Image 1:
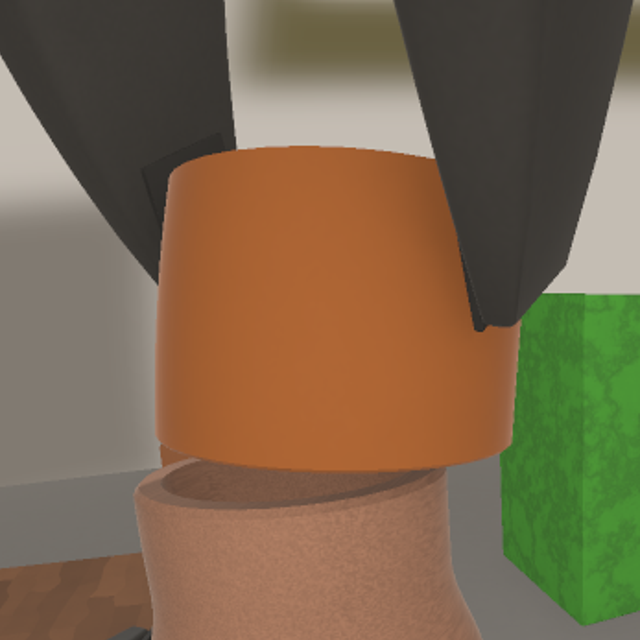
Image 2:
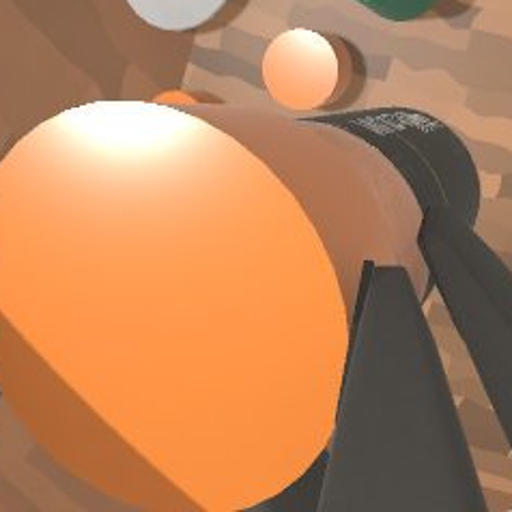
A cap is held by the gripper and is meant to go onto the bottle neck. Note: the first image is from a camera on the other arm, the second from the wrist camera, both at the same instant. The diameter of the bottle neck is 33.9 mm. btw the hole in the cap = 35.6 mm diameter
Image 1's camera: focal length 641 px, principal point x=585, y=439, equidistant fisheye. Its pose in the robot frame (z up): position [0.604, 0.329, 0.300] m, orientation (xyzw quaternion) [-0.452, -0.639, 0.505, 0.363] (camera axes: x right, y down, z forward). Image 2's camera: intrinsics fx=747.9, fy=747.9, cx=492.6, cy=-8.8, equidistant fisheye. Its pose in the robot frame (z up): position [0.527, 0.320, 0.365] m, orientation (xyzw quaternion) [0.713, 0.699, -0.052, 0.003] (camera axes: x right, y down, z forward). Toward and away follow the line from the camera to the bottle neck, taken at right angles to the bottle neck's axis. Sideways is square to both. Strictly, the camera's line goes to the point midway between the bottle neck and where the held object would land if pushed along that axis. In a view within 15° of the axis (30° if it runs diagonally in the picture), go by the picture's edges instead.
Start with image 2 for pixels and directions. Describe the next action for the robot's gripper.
Swing the cap's back end 4.5° left and 2.1° toward the bottom of the picture, pivoting on its leading end. Shift the cap 2.9 mm left and 4.5 mm toward the bottom of the picture. Then guide it straight on.

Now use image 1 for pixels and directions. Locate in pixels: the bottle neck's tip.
x=288, y=467

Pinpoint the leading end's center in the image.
x=333, y=431

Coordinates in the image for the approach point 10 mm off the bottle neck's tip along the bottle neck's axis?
x=282, y=371

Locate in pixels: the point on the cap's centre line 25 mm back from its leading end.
x=349, y=196

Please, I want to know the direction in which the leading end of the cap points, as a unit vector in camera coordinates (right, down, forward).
[-0.09, 0.98, 0.16]

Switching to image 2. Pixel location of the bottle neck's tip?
x=226, y=293

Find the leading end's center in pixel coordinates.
x=234, y=267

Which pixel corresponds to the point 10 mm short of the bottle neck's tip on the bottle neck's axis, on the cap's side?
x=188, y=315

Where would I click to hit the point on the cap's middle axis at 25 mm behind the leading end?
x=135, y=321

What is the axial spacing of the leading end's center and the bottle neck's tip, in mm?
3.3 mm

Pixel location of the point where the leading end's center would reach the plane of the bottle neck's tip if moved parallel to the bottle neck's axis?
x=246, y=261

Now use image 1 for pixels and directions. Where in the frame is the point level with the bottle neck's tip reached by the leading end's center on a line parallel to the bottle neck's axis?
x=336, y=461

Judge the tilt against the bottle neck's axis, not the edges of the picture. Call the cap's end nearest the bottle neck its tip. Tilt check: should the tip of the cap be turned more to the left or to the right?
right

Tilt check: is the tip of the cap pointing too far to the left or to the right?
left

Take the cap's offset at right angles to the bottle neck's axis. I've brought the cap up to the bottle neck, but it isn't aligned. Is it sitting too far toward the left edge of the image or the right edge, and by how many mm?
The right edge, 5.2 mm
